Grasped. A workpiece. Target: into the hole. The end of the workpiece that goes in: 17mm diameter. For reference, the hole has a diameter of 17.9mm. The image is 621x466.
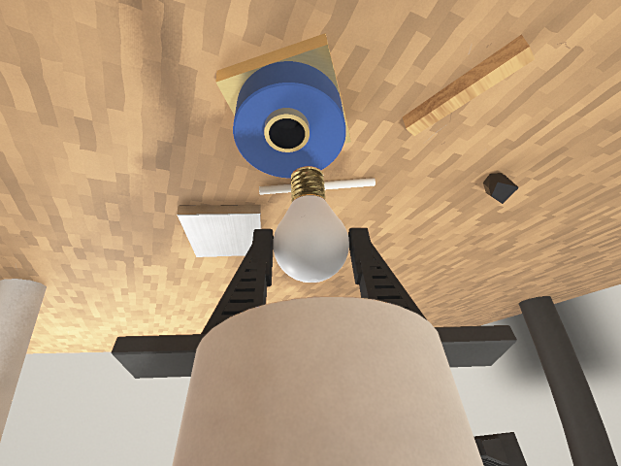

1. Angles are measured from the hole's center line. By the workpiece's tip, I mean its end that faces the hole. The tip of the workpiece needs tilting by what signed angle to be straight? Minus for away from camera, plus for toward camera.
-12°

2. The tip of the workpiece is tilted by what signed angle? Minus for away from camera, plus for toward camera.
+12°

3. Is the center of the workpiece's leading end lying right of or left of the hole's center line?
Right

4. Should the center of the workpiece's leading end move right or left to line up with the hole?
Left

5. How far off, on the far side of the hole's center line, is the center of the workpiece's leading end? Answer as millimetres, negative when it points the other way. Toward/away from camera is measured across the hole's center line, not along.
15.1

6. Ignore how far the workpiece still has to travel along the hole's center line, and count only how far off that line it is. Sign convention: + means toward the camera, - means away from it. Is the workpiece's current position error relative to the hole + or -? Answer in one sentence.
The error is -.

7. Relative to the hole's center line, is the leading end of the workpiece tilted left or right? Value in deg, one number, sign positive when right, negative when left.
0

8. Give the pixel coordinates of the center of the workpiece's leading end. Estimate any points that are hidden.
(307, 175)

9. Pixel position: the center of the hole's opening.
(287, 134)

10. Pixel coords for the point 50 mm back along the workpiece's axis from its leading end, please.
(312, 269)

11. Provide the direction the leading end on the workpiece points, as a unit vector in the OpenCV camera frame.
[-0.05, -0.91, 0.42]

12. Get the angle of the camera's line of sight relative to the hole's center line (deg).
36°

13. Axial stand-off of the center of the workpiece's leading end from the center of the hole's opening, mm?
13.4 mm

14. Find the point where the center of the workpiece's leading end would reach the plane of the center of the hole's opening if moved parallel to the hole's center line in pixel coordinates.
(306, 157)

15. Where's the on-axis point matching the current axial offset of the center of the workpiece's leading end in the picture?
(287, 152)

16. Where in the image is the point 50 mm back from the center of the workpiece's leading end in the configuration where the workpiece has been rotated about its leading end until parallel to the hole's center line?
(312, 259)
